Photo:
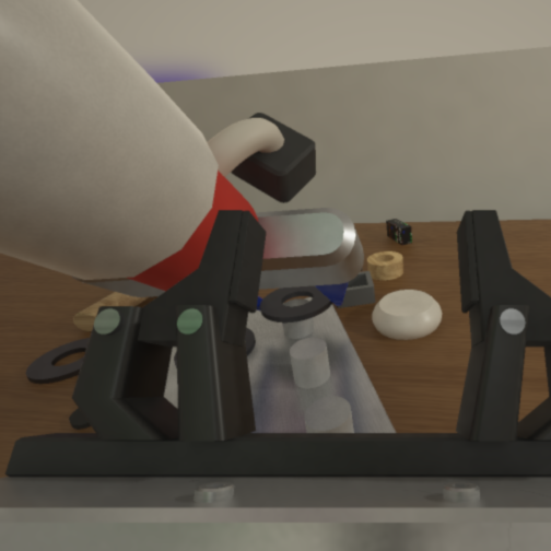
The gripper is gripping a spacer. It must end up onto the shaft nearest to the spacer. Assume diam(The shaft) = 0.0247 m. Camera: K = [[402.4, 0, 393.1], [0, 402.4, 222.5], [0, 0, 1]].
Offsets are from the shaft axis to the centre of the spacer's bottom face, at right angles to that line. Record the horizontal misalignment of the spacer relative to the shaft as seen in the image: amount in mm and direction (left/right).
2.6 mm right
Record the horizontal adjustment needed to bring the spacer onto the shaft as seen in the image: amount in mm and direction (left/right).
2.6 mm left
